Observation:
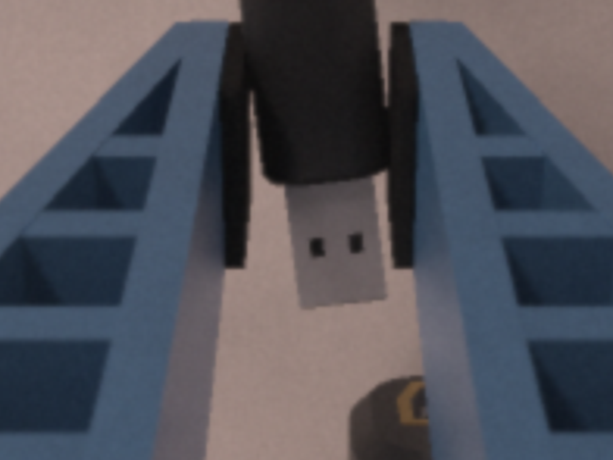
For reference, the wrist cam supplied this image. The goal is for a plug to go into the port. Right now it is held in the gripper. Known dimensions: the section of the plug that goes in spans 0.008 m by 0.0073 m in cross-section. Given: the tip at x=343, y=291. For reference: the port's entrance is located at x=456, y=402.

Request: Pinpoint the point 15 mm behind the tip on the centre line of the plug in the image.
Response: x=324, y=135

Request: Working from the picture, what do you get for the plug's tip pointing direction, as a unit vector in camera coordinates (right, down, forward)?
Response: [0.12, 0.97, 0.23]

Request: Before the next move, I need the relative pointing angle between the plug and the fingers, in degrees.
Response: 102°

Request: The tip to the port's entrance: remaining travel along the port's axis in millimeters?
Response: 10 mm

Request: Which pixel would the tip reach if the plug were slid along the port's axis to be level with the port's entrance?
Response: x=343, y=390

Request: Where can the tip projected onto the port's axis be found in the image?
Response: x=458, y=301

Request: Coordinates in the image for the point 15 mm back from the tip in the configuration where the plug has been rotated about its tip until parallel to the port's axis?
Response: x=342, y=133

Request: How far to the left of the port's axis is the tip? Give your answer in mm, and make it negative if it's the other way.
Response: 11

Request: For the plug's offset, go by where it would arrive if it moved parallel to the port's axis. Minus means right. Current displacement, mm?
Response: 11 mm

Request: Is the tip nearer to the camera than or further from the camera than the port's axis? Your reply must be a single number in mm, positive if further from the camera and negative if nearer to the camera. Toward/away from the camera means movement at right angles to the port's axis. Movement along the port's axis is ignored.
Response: 2

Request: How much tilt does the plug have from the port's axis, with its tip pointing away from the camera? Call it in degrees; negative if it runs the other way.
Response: 2

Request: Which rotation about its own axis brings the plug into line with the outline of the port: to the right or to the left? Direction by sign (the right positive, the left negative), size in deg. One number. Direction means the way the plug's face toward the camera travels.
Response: 1

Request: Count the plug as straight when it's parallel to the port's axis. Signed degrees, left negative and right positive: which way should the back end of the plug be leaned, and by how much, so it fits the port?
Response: +6°
